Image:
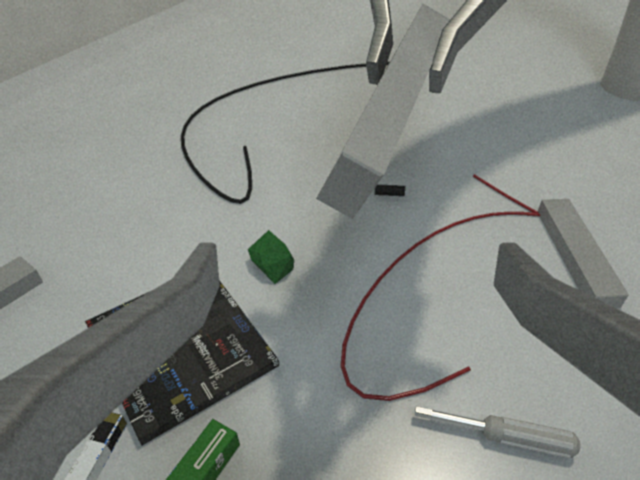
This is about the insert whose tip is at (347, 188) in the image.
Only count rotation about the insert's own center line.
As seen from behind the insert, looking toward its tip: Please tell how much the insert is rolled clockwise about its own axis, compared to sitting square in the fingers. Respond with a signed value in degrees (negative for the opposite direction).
-25
